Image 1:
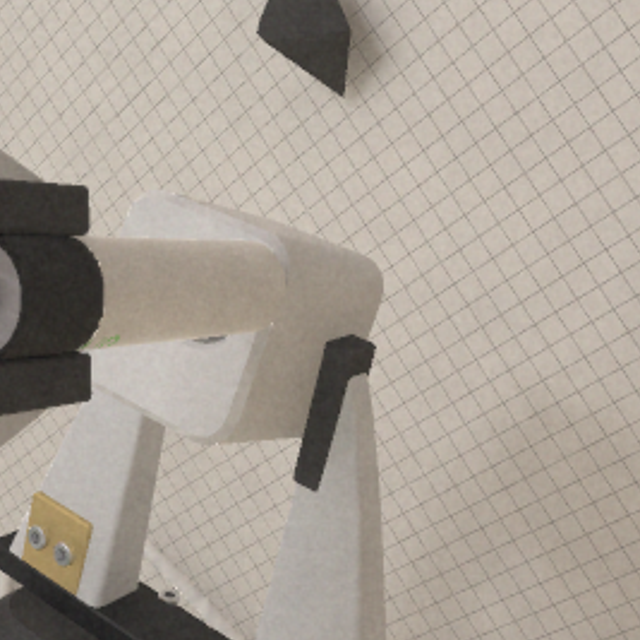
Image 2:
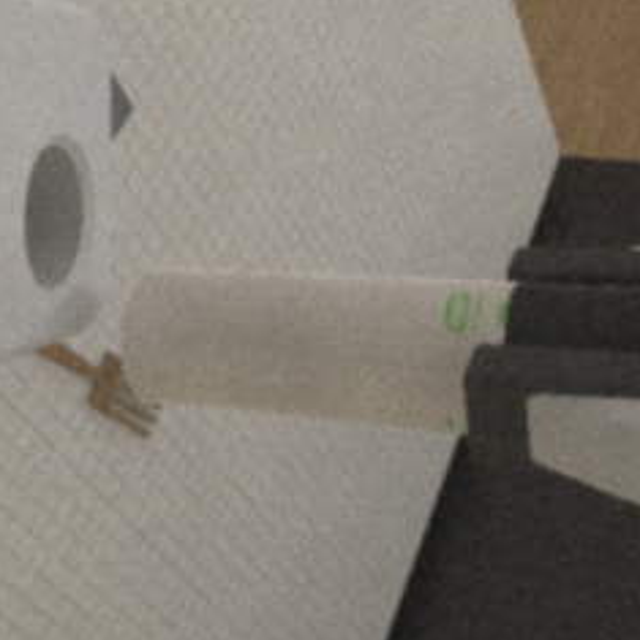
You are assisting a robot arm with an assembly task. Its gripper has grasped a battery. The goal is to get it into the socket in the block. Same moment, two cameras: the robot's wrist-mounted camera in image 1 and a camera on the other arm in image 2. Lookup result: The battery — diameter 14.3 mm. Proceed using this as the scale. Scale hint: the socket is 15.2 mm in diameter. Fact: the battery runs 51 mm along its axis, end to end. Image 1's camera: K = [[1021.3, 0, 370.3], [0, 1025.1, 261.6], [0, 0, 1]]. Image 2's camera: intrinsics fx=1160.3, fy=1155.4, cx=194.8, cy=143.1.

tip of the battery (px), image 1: x=248, y=286
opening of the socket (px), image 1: x=204, y=297
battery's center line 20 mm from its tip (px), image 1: x=161, y=290
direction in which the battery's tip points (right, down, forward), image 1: [0.50, 0.00, 0.87]
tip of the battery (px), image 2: x=151, y=334
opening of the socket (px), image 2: x=62, y=217
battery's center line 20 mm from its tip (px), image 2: x=330, y=347
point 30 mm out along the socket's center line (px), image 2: x=348, y=223
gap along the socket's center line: 7.7 mm
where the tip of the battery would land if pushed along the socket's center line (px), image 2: x=85, y=330
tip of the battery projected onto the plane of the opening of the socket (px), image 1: x=275, y=290
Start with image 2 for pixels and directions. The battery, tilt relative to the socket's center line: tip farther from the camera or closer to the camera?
farther
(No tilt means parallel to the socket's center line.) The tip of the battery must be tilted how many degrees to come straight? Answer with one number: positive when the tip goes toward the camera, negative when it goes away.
+7°
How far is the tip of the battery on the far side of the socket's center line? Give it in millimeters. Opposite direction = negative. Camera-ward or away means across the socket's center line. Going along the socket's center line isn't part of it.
7.3
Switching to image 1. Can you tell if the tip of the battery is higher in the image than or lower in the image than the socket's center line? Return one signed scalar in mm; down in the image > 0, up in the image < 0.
-2.8
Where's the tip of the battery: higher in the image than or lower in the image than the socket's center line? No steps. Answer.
higher
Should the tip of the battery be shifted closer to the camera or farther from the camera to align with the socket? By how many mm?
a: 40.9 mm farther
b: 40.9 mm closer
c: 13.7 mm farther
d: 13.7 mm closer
c
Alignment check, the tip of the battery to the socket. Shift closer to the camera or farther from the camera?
farther
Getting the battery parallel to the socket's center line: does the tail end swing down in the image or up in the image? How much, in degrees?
7 degrees up
